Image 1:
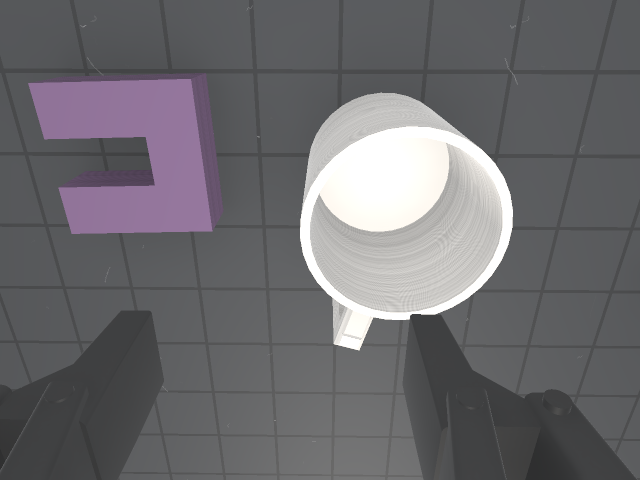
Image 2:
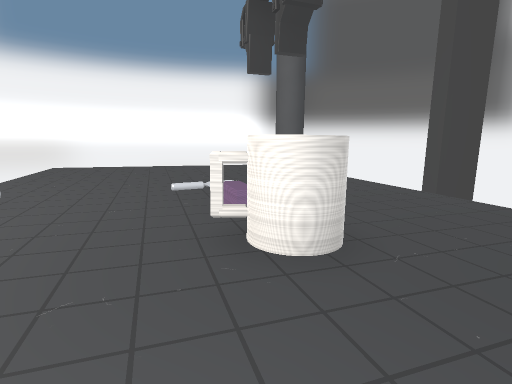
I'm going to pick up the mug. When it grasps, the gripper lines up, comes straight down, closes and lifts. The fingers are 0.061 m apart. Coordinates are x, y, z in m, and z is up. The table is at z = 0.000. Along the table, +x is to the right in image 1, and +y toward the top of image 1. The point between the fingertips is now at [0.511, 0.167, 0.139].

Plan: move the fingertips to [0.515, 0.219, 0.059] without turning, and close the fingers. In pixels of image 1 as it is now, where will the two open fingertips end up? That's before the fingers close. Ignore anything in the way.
[222, 86] and [394, 87]

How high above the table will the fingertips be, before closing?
0.059 m

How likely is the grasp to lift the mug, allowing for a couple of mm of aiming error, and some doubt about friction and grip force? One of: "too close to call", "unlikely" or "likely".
unlikely
